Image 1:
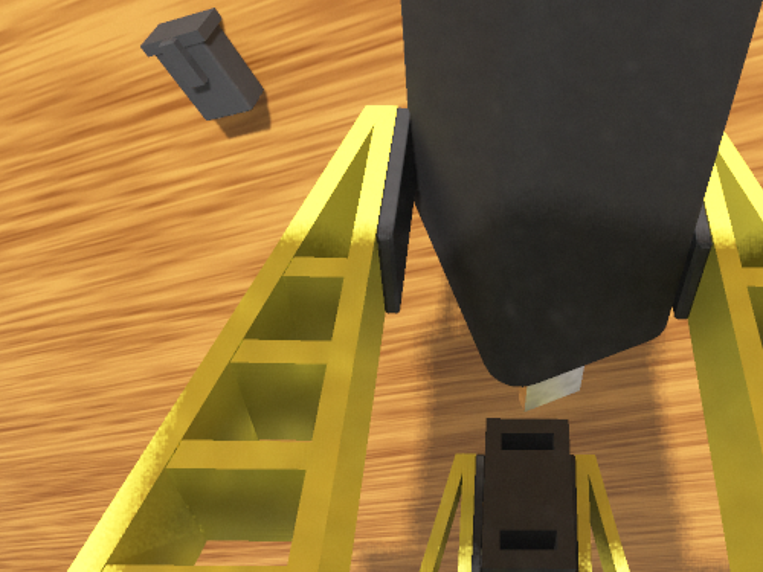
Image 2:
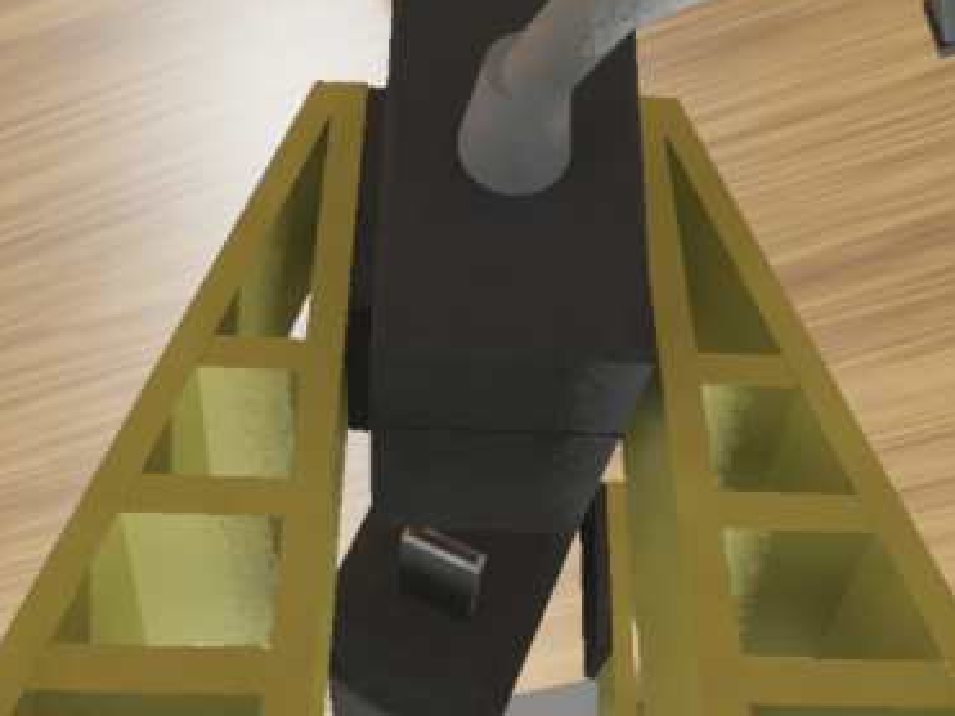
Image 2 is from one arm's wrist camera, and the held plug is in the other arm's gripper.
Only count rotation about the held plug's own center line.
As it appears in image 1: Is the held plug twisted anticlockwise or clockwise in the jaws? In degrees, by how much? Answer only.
Anticlockwise, 23°

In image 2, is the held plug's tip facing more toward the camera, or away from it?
Toward

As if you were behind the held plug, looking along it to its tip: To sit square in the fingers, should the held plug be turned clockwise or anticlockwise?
Clockwise
